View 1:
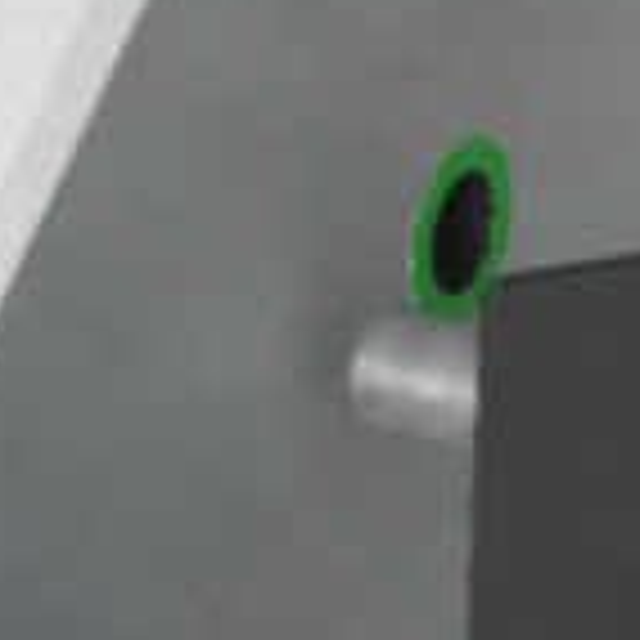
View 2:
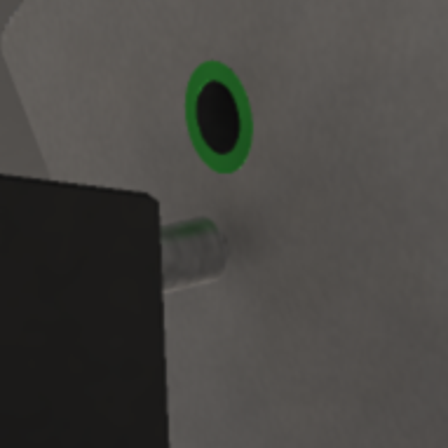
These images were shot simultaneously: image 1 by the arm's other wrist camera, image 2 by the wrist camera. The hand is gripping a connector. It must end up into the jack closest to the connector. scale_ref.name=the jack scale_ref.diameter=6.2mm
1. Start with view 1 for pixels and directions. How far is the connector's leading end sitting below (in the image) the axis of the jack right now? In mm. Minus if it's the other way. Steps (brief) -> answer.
Leading end at (369, 358), jack at (462, 232)
Gap along the axis ≈ 1.3 mm
Pushed straight in, it lands at (344, 351)
Its miss has a component of 144.0 px down in the image
Scale that way ≈ 21.71 px/mm
Offset = 144.0 / 21.71 = 6.6 mm
Final answer: 6.6

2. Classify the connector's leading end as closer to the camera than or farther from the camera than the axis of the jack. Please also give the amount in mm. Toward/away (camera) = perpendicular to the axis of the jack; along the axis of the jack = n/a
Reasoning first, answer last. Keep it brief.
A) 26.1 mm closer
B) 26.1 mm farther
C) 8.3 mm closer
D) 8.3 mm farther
View 1: leading end at (369, 358), jack at (462, 232)
View 2: leading end at (214, 246), jack at (218, 117)
Let g be the gap along the axis, d the offset away from view 1's camera, and s the offset downward in view 1
s ≈ 6.6 mm
In view 1 it looks -2.7 mm out along the axis: 0.89 g + 0.46 d - 0.01 s = -2.7
In view 2 it looks 2.2 mm out along the axis: 0.83 g - 0.43 d - 0.37 s = 2.2
Solving: g = 1.3 mm, d = -8.3 mm
Final answer: C
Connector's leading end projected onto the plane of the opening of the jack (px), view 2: (228, 243)

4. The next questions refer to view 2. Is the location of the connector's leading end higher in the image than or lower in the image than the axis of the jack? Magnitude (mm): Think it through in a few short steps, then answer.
Leading end at (214, 246), jack at (218, 117)
Gap along the axis ≈ 1.3 mm
Pushed straight in, it lands at (228, 243)
Its miss has a component of 125.1 px down in the image
Scale that way ≈ 12.14 px/mm
Offset = 125.1 / 12.14 = 10.3 mm
Final answer: 10.3 mm lower
